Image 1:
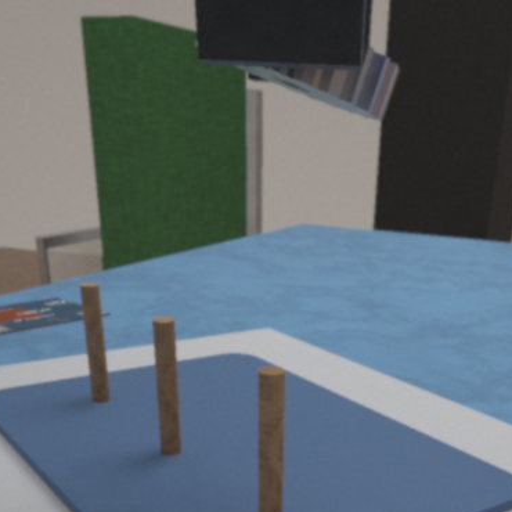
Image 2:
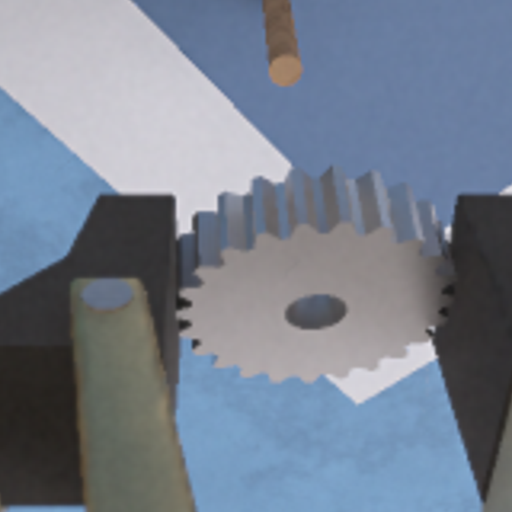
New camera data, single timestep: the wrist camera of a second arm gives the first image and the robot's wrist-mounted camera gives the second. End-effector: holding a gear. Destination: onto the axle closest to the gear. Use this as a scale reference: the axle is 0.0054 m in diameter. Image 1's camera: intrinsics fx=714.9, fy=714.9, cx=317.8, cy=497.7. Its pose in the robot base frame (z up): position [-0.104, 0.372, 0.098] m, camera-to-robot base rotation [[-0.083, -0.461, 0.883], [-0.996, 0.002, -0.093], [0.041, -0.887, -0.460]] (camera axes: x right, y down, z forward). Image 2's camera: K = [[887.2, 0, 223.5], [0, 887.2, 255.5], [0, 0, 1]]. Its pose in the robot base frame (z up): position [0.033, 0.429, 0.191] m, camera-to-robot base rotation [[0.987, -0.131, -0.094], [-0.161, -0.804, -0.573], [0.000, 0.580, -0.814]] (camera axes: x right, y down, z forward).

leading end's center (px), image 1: [290, 84]
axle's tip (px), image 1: [271, 370]
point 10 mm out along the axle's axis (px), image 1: [272, 319]
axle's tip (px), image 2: [285, 70]
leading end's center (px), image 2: [308, 258]
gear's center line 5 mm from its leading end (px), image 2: [313, 292]
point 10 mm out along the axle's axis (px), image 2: [289, 97]
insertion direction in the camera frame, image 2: [0.00, -0.58, 0.81]
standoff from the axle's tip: 49 mm
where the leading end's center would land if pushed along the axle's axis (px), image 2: [285, 85]
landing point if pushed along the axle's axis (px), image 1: [284, 371]

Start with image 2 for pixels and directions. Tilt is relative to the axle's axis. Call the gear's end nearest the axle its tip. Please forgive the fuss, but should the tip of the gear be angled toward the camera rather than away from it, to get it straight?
No

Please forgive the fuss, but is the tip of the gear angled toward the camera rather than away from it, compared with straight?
Yes
